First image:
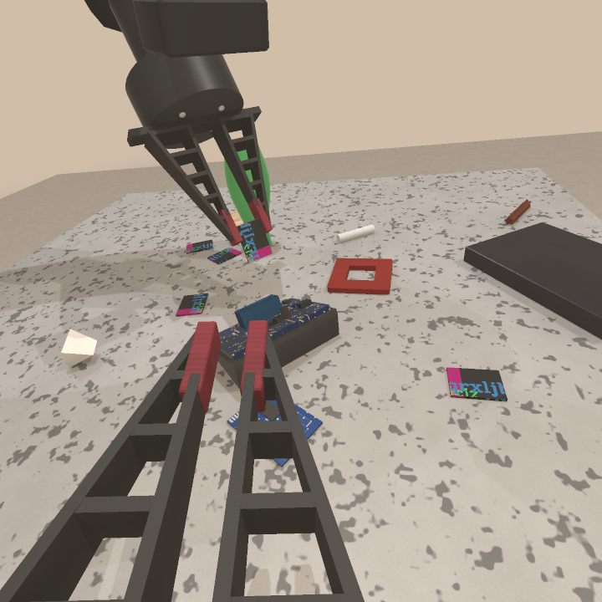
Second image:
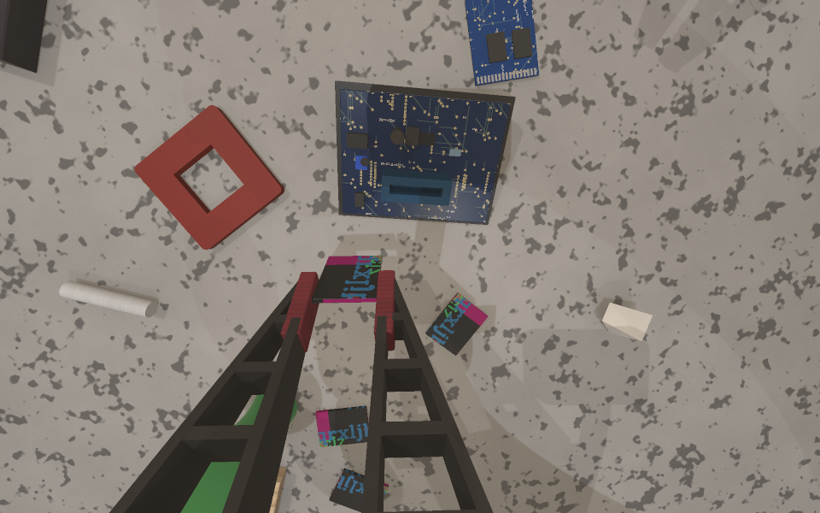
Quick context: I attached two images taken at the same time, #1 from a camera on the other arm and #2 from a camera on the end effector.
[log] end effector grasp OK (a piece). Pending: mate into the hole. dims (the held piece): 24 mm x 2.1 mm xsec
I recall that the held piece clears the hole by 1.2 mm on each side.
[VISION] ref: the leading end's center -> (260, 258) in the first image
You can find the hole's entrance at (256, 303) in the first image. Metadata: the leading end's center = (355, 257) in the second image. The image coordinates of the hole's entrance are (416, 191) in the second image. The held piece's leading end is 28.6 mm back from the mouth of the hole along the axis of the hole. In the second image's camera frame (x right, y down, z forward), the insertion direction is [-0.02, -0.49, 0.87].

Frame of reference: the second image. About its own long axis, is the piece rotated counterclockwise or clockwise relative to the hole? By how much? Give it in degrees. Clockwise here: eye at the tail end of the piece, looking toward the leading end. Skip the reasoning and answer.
5° counterclockwise
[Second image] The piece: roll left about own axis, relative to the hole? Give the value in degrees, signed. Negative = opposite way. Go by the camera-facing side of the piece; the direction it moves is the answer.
5
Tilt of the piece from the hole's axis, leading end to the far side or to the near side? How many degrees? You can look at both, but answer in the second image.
0°
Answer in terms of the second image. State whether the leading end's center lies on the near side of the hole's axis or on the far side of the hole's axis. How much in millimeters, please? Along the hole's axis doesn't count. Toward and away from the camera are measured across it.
25 mm to the far side
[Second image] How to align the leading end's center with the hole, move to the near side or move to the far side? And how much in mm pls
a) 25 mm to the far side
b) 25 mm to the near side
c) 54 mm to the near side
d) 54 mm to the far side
b
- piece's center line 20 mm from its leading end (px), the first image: (252, 236)
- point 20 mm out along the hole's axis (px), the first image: (247, 280)
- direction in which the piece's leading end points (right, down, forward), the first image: [0.31, 0.91, 0.28]
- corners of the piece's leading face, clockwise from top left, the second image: (328, 256), (381, 255), (382, 259), (329, 260)
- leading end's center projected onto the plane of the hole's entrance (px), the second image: (362, 231)
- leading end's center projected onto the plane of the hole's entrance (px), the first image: (271, 288)
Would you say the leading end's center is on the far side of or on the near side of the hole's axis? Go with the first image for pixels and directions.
far side
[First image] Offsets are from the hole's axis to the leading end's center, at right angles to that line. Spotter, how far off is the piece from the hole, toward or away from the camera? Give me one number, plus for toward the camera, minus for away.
-32 mm
